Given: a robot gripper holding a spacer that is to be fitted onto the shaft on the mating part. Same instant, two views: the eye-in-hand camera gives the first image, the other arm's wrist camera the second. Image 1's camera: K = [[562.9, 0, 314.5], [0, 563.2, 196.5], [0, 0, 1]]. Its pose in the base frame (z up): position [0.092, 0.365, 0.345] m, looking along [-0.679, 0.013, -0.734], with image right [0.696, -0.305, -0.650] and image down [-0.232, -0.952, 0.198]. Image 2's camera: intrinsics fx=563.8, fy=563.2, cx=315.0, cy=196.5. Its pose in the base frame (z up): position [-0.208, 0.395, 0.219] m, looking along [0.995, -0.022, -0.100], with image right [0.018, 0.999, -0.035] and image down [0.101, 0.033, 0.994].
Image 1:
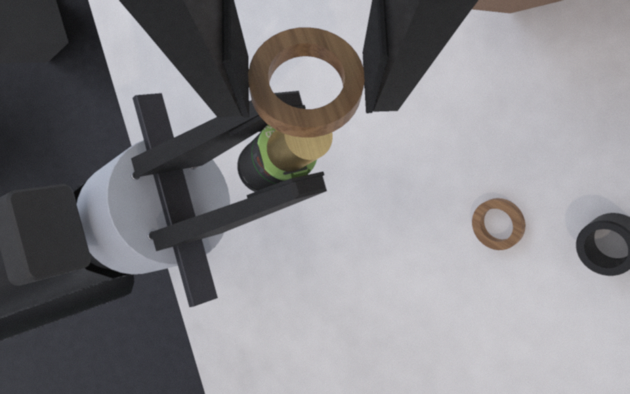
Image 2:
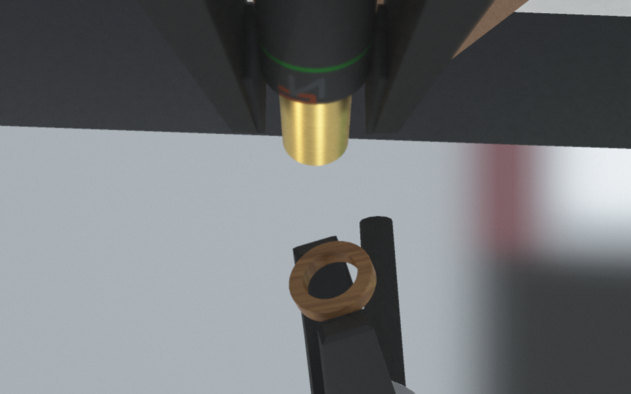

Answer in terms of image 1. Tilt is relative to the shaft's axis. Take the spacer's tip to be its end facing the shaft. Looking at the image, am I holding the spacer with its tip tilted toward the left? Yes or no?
No
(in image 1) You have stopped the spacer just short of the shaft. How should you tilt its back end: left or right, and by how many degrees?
Right, 16°
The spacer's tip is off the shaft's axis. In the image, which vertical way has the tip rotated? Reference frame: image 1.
Down
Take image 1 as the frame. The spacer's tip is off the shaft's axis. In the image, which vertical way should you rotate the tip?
Up
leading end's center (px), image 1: (306, 87)
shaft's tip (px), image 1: (308, 134)
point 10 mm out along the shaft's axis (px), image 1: (317, 128)
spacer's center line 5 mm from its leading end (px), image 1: (306, 77)
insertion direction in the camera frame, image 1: [-0.31, 0.11, 0.94]
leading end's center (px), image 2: (329, 274)
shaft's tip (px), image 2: (315, 139)
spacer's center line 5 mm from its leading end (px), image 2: (333, 282)
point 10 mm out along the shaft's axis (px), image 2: (315, 160)
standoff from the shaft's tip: 54 mm
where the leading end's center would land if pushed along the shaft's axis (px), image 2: (333, 188)
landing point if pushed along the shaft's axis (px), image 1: (262, 131)
